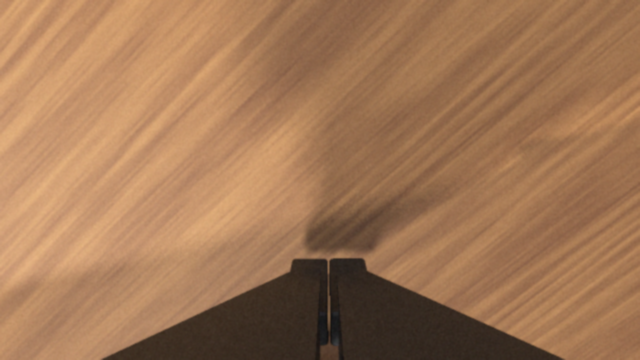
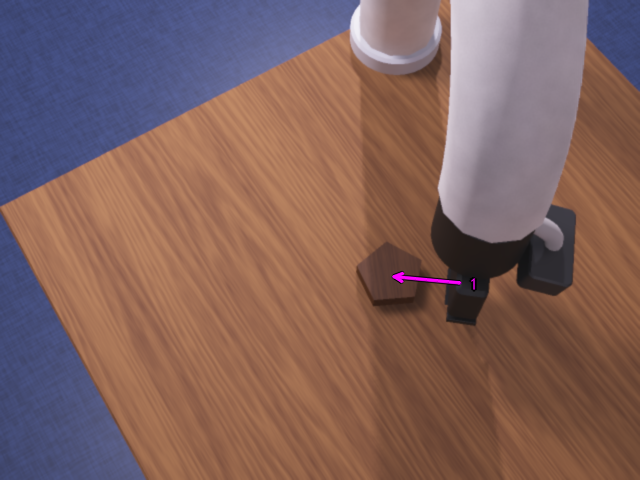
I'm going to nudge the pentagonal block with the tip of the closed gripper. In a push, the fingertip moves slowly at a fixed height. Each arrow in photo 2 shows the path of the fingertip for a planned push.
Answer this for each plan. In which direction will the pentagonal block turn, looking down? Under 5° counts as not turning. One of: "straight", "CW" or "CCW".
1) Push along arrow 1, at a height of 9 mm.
straight
